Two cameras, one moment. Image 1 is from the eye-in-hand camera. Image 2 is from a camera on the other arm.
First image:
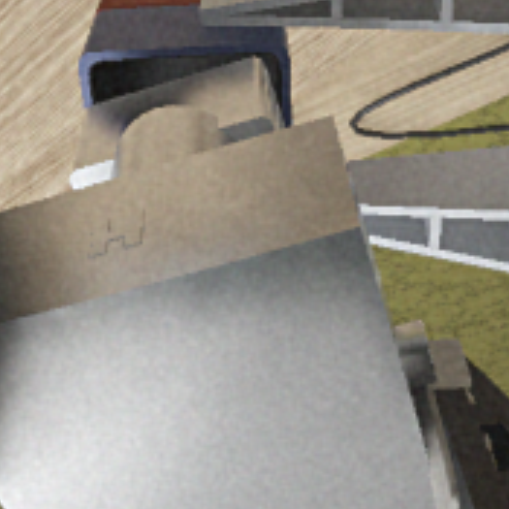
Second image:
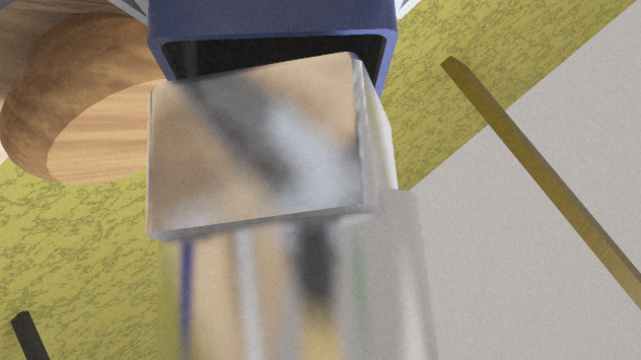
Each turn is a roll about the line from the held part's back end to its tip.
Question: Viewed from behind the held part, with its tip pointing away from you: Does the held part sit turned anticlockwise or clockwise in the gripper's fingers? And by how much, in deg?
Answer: 16° anticlockwise
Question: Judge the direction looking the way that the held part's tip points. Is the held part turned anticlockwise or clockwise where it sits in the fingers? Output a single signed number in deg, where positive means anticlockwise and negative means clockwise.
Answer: 16
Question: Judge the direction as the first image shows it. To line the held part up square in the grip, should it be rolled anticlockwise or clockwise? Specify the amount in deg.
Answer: 16° clockwise
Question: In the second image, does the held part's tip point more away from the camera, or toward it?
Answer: Away
